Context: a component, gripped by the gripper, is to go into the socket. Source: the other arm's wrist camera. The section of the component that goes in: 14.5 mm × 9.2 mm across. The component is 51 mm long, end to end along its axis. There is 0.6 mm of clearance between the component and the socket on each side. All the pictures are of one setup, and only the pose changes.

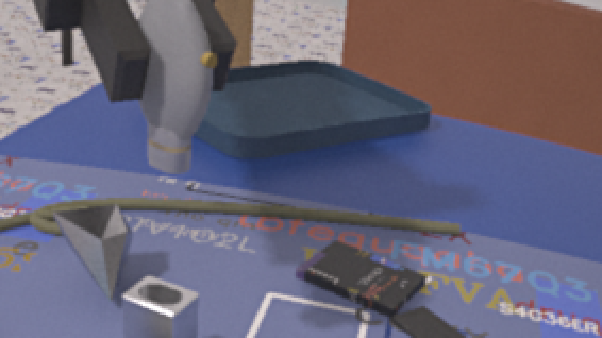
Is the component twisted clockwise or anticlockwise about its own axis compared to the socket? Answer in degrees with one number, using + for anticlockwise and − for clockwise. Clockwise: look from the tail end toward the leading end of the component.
-16
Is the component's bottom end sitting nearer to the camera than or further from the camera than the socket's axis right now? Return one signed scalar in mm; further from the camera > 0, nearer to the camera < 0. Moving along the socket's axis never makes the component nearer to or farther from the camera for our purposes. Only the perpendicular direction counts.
3.8
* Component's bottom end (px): (169, 165)
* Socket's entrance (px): (160, 294)
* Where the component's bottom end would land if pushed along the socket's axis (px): (168, 287)

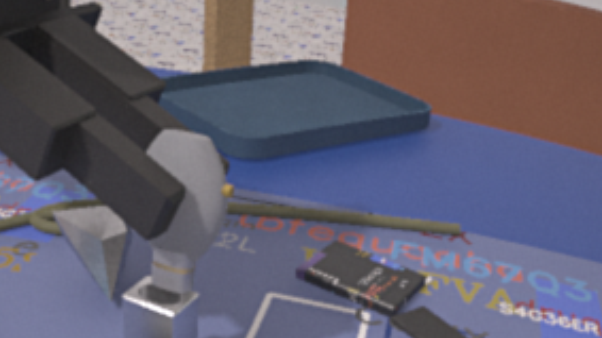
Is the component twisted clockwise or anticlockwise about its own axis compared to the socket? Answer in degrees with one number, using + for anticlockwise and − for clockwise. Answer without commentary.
3
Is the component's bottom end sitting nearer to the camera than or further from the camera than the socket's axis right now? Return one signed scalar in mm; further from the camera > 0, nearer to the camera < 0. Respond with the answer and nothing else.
4.2
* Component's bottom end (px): (171, 285)
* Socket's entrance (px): (160, 294)
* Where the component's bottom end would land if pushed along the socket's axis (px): (171, 287)

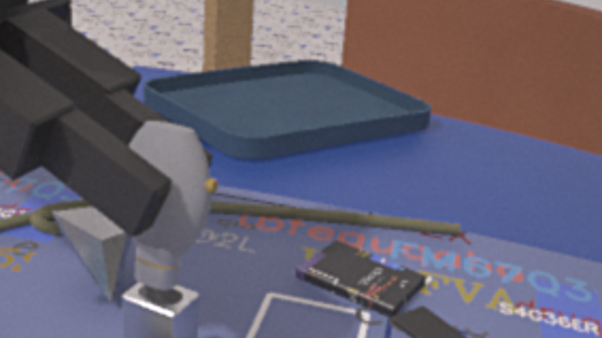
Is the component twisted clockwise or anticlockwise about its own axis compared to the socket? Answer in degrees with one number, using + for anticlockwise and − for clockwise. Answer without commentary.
1
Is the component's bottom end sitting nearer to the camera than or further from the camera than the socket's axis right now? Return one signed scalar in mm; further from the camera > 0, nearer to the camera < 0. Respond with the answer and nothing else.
-1.3
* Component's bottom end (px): (155, 281)
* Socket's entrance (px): (160, 294)
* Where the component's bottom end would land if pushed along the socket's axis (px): (155, 296)

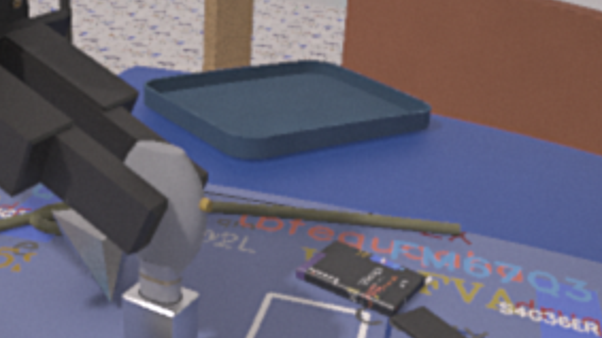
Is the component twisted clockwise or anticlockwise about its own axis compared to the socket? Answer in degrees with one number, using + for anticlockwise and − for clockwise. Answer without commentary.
0
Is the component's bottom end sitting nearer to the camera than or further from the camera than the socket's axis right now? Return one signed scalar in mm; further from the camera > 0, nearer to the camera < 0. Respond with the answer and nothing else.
0.0
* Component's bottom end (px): (160, 293)
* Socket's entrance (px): (160, 294)
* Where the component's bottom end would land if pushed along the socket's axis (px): (160, 294)

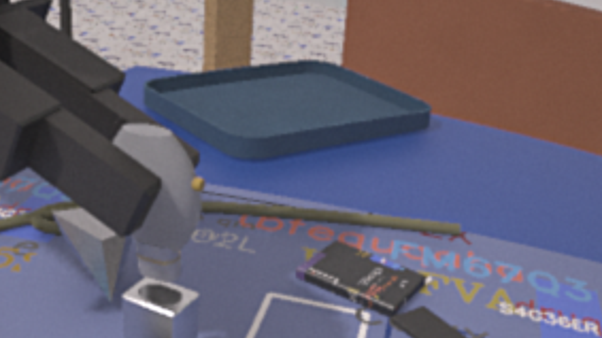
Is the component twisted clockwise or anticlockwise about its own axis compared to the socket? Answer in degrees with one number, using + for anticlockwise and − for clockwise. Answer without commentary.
3
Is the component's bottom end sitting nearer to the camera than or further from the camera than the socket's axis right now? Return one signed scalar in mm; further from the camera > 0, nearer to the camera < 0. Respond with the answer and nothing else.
2.7
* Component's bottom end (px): (160, 272)
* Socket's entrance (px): (160, 294)
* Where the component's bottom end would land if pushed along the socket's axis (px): (160, 289)

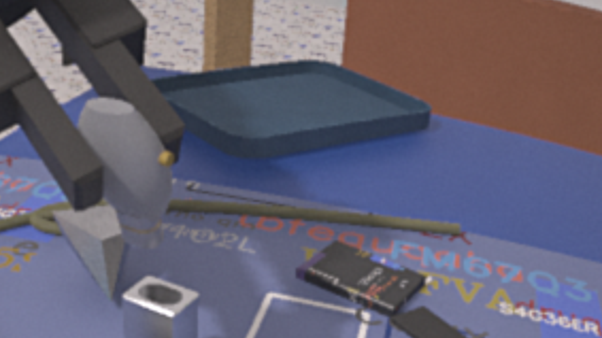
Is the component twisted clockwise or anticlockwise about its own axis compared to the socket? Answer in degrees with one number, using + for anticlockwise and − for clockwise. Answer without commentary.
-1
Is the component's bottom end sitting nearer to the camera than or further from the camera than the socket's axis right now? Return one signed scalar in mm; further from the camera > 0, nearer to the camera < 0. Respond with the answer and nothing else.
5.9
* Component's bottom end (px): (143, 237)
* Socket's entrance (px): (160, 294)
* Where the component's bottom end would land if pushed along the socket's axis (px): (144, 284)

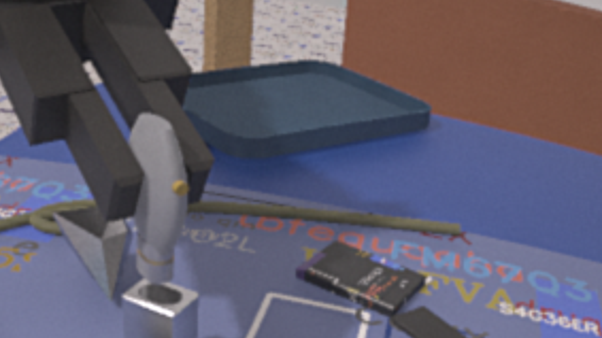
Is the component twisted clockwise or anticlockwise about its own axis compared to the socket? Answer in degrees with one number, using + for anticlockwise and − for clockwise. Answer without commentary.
-30
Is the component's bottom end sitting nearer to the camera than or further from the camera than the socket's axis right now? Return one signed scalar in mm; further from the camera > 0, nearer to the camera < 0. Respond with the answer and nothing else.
-1.2
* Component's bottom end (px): (155, 273)
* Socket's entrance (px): (160, 294)
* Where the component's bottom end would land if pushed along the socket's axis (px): (155, 296)

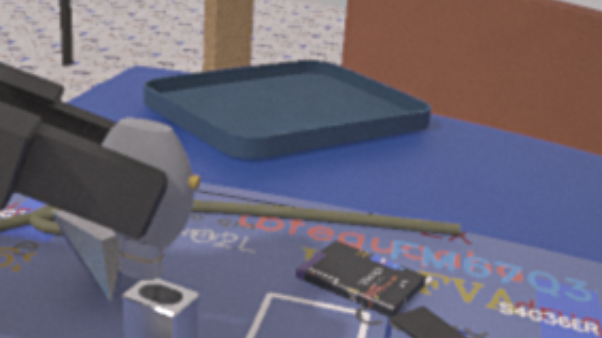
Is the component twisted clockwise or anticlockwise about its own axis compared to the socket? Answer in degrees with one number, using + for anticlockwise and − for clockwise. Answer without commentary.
11
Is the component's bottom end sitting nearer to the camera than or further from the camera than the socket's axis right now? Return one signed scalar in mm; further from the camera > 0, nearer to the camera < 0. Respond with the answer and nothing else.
0.7
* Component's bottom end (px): (140, 270)
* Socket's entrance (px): (160, 294)
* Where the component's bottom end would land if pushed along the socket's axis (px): (141, 293)
